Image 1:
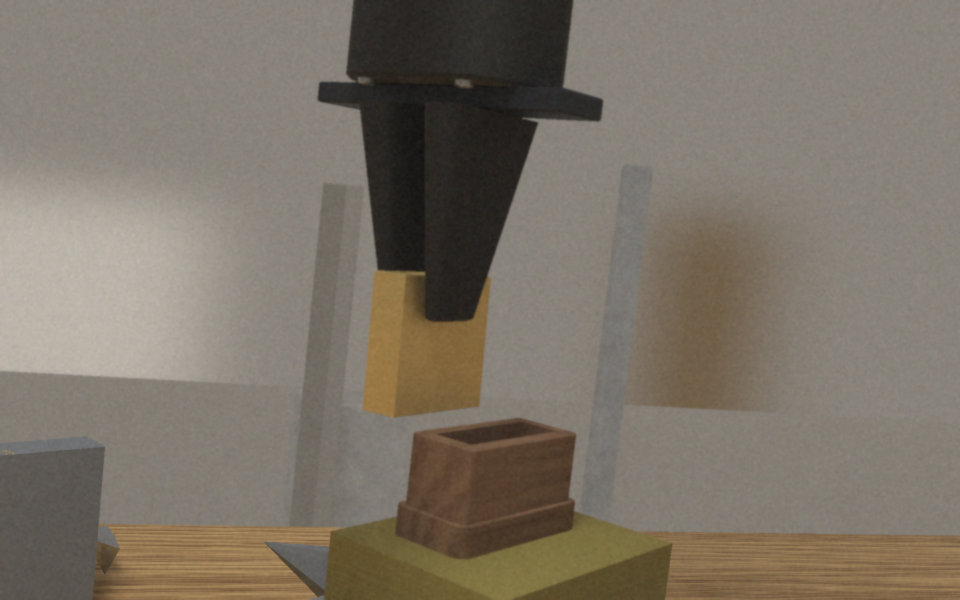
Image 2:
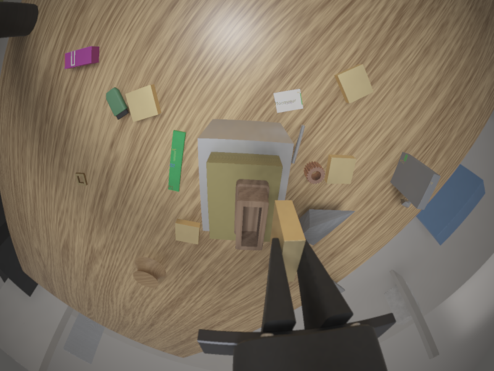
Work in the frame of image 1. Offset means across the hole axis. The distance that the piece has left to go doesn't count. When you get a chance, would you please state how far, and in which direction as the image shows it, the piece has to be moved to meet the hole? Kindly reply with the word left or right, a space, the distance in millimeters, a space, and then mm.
right 21.6 mm
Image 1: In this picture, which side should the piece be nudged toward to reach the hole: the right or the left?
It should be nudged toward the right.
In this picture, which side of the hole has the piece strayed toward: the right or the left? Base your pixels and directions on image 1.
It has strayed toward the left.
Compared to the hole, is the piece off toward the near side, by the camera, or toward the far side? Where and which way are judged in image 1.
Toward the far side, 5.6 mm.
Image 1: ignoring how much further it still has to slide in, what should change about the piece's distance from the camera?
make it closer
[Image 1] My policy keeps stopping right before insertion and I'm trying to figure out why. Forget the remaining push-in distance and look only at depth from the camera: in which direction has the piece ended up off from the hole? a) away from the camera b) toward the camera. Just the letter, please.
a
